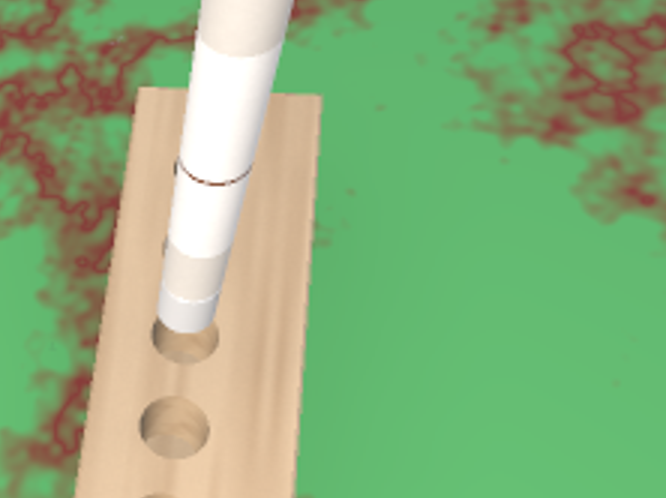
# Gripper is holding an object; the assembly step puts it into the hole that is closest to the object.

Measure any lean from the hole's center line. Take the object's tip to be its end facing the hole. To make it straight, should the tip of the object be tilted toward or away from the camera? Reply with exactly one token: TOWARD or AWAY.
AWAY

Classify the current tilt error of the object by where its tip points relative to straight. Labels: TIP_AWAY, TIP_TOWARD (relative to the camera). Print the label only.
TIP_TOWARD
